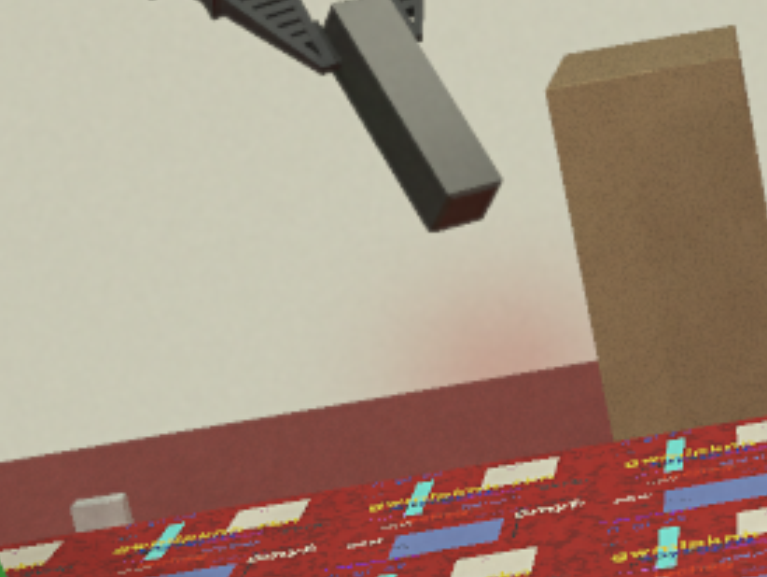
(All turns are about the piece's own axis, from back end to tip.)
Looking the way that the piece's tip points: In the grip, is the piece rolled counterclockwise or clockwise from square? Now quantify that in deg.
counterclockwise, 13°
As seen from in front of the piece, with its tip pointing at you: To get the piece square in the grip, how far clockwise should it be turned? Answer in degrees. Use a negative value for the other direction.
-13
